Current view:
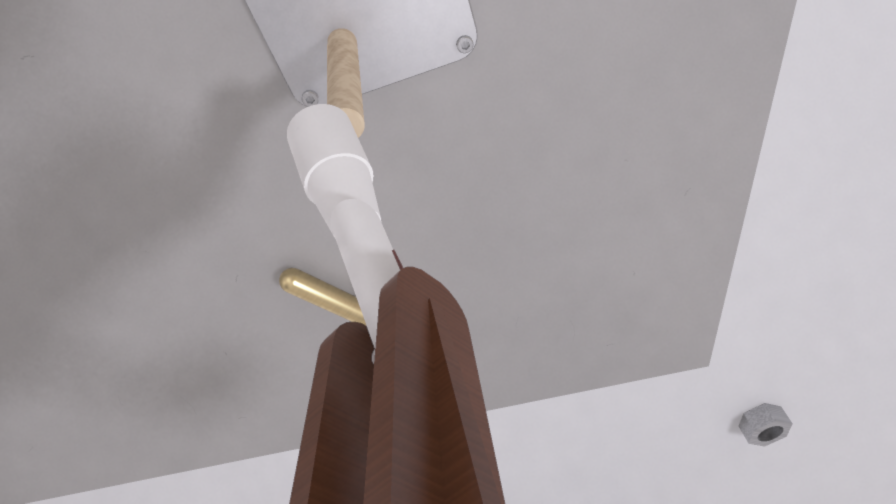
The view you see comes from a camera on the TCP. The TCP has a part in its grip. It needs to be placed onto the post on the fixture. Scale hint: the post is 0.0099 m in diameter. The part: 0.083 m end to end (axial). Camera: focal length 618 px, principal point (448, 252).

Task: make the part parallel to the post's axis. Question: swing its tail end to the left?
Yes

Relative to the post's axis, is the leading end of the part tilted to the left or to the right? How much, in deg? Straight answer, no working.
14° left

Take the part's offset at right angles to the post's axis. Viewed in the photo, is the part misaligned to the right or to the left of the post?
Left

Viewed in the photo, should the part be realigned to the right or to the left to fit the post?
Right

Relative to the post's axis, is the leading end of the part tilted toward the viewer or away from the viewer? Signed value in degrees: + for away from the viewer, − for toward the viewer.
-7
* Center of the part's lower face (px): (319, 131)
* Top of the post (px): (345, 126)
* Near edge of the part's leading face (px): (319, 103)
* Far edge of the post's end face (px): (345, 140)
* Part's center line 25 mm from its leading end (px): (344, 193)
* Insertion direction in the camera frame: [-0.15, -0.64, 0.76]
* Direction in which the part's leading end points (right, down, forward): [-0.36, -0.70, 0.61]
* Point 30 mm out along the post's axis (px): (348, 190)
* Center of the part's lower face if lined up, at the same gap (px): (346, 130)
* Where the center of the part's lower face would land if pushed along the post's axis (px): (319, 127)
